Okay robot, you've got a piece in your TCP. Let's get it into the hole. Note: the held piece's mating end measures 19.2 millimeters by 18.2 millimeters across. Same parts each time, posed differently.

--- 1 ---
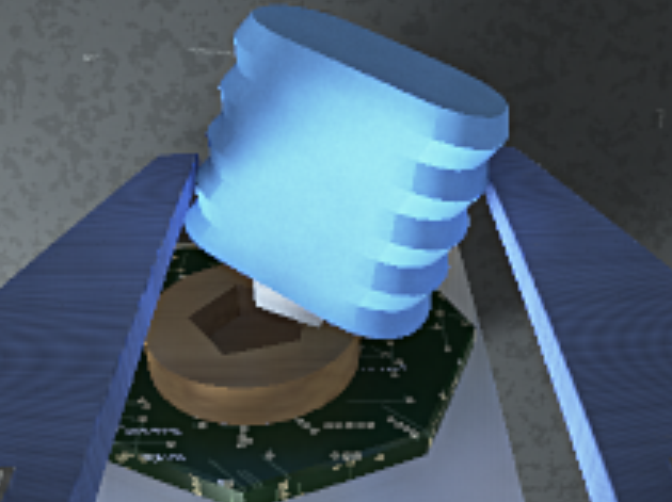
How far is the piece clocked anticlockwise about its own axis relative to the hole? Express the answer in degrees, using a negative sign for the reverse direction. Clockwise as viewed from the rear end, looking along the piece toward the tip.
-26

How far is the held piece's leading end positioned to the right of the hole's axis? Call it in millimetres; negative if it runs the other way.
+8.4

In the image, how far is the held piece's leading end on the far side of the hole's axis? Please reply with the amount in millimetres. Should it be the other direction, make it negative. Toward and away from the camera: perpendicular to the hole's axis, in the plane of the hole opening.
-1.5
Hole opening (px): x=250, y=317
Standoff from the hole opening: 5.7 mm

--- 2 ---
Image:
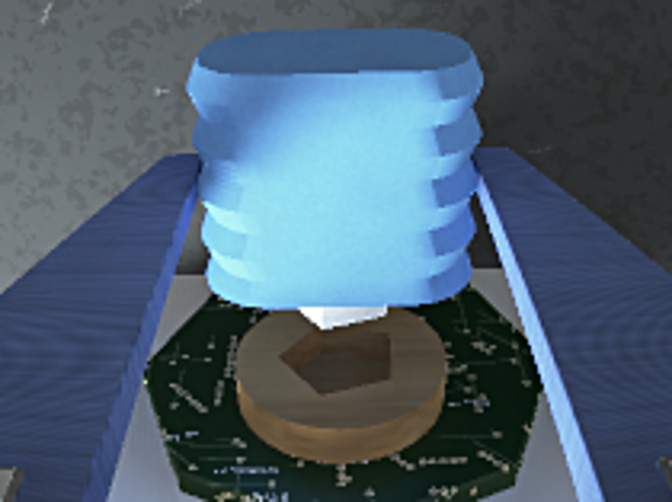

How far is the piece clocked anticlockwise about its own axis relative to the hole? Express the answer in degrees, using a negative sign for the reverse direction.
0

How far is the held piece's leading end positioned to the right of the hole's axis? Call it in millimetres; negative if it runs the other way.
0.0

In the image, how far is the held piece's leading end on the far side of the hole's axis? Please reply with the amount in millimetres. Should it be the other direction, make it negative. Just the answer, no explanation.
0.0
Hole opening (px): x=340, y=356
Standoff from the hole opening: 13.3 mm

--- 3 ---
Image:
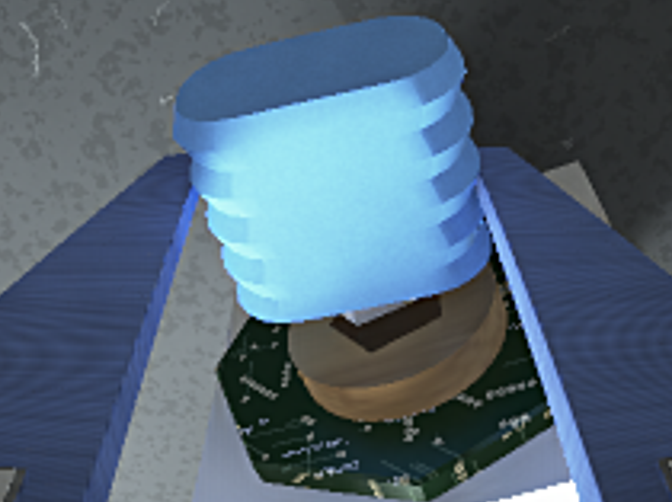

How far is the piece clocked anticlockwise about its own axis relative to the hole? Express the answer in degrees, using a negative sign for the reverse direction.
+2

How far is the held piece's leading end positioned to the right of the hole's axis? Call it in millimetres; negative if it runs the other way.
-1.7

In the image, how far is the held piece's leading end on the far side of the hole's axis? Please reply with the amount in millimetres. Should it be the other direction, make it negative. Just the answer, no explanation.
+3.4
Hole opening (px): x=388, y=307
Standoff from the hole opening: 3.1 mm

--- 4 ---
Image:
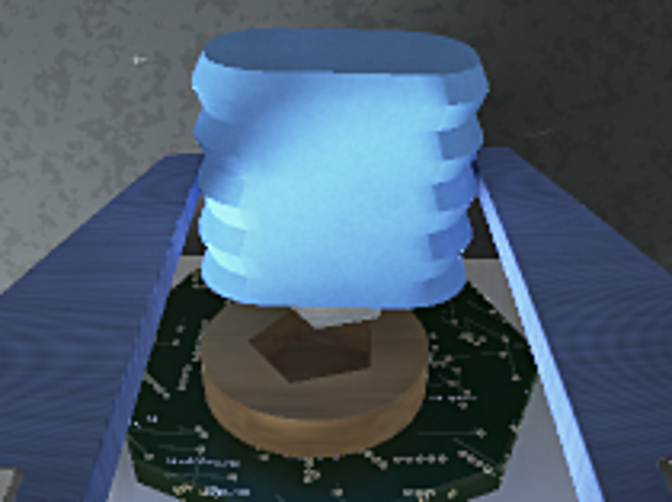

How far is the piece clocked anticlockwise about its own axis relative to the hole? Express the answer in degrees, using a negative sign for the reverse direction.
+1

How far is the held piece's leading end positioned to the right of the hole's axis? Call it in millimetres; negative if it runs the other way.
+3.3

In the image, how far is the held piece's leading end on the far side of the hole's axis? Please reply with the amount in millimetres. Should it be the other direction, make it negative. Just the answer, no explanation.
+7.1
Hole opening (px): x=314, y=342
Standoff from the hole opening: 4.5 mm

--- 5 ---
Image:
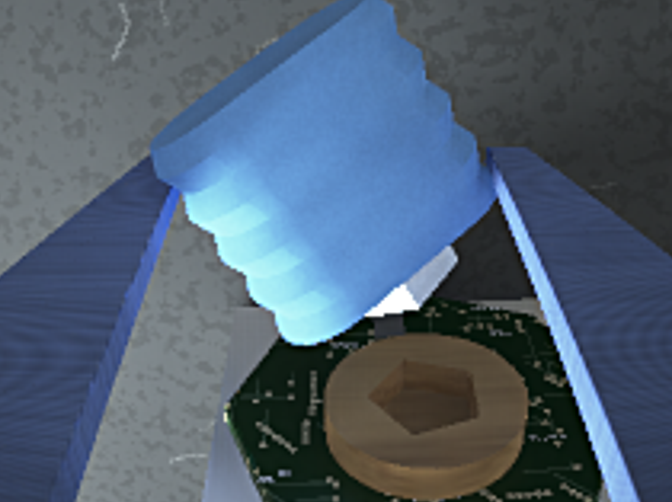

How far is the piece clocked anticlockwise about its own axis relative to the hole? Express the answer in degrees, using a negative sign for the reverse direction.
+24

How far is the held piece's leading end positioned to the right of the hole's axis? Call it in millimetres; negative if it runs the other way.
-4.4

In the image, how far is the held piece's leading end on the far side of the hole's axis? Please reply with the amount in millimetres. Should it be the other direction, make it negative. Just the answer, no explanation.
-0.8
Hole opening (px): x=427, y=395
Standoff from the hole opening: 26.9 mm

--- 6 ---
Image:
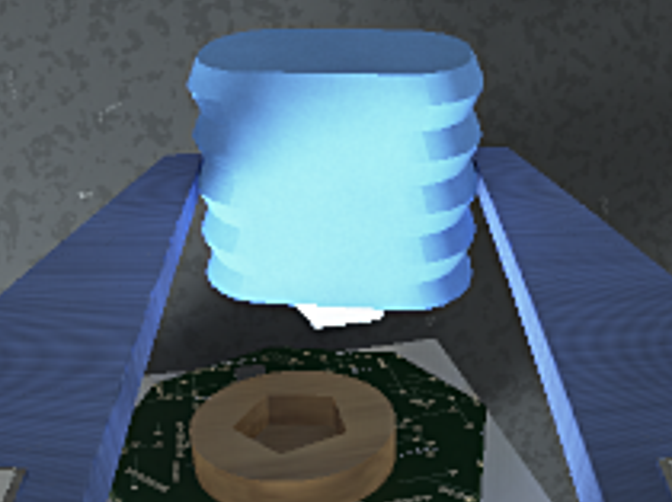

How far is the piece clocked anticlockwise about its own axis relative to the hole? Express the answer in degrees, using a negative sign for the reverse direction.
-19

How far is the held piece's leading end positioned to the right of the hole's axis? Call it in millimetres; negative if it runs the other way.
+10.5

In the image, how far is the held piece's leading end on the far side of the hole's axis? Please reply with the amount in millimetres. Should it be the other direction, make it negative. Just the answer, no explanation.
-1.4
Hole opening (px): x=291, y=420
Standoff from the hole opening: 26.1 mm
